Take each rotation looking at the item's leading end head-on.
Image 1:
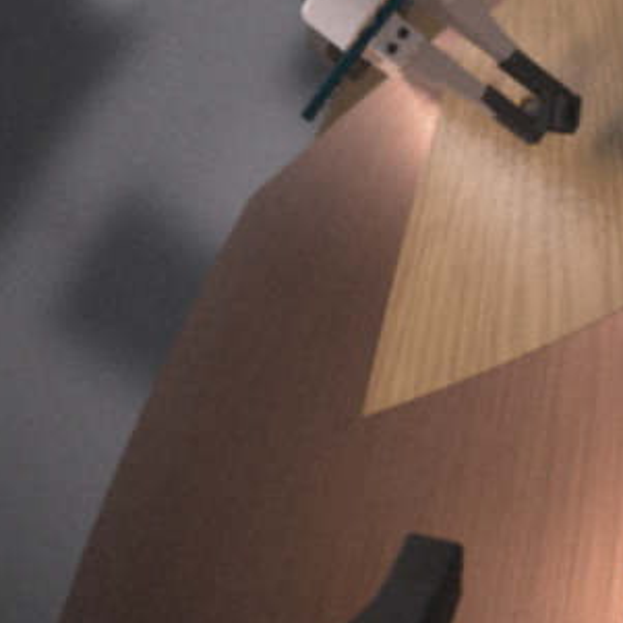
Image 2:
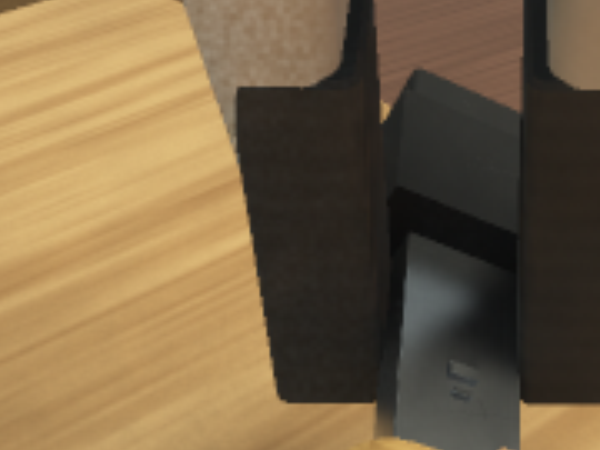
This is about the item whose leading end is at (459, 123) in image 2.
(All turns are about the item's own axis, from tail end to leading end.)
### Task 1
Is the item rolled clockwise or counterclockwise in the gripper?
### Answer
Counterclockwise
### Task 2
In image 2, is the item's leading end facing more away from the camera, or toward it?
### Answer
Away
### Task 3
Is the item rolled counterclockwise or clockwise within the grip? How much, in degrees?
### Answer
27° counterclockwise
